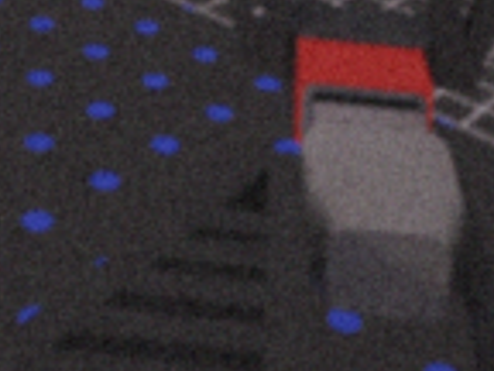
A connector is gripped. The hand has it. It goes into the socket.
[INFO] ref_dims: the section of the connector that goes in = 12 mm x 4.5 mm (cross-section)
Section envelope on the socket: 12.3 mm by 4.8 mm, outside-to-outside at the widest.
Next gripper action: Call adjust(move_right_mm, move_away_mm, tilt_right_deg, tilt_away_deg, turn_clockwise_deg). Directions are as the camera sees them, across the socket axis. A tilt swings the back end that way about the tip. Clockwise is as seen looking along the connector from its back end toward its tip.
adjust(0.0, 0.0, 0, 0, 0)
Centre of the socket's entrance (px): [364, 117]
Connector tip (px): [365, 126]
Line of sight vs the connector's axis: 22 degrees
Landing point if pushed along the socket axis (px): [364, 117]
